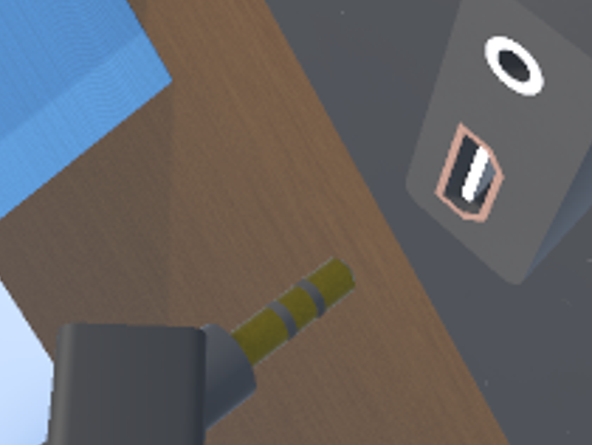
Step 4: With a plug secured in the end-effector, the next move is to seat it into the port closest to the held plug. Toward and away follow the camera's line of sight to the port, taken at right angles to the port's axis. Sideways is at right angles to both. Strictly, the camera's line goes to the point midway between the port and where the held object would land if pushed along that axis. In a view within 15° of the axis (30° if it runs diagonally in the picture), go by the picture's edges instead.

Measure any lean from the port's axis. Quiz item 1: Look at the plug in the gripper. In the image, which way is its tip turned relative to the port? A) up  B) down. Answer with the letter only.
B

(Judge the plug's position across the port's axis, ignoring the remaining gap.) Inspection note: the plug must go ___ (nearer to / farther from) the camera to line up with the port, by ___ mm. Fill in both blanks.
Nearer to, 2.6 mm

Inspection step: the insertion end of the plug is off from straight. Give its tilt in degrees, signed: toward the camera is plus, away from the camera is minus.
-7°

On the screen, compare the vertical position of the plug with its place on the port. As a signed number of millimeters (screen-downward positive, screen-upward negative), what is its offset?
+2.8 mm

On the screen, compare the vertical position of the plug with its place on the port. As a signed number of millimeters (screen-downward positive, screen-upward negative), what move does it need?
-2.8 mm
